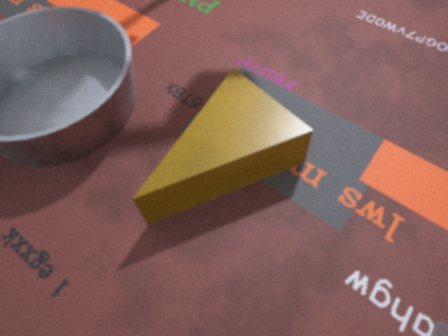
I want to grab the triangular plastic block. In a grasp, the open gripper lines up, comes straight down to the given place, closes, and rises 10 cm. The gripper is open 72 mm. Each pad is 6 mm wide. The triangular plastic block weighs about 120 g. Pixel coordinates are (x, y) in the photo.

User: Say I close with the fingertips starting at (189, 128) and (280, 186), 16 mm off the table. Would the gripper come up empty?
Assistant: No.
